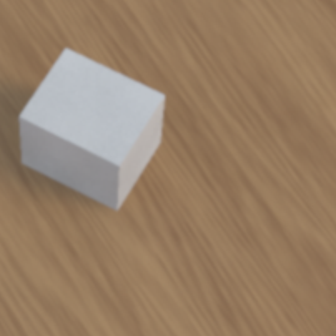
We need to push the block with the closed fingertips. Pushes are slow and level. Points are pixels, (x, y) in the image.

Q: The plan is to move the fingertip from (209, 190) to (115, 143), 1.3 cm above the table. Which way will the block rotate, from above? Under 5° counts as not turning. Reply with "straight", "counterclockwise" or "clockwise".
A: straight
